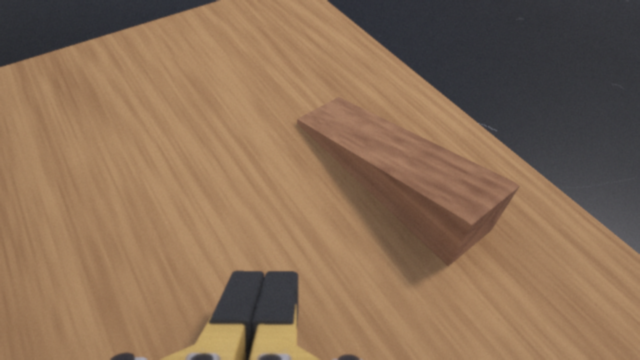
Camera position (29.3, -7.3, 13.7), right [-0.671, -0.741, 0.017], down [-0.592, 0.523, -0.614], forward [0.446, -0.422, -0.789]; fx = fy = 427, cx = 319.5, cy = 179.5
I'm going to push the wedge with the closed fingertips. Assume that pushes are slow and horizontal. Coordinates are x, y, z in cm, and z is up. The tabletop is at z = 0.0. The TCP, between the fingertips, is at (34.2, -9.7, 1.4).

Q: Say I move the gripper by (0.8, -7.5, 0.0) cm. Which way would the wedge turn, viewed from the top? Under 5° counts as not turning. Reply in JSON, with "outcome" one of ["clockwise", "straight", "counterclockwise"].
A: {"outcome": "clockwise"}

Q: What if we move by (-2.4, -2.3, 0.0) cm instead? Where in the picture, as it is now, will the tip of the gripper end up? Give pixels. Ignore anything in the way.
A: (375, 300)
